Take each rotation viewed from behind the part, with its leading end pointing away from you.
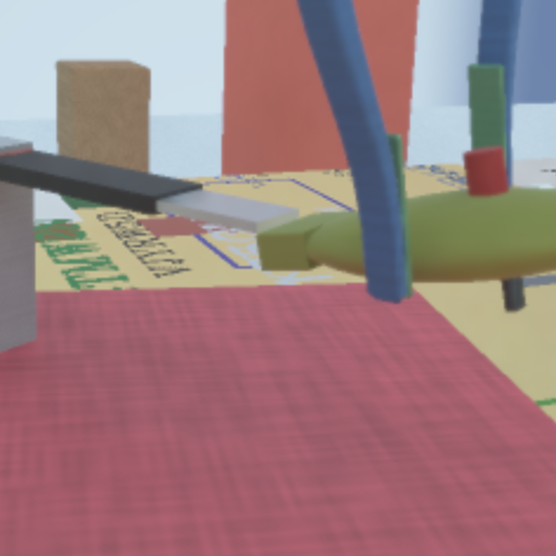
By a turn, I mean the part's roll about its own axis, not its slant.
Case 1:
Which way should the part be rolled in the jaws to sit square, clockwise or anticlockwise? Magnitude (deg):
10 degrees anticlockwise
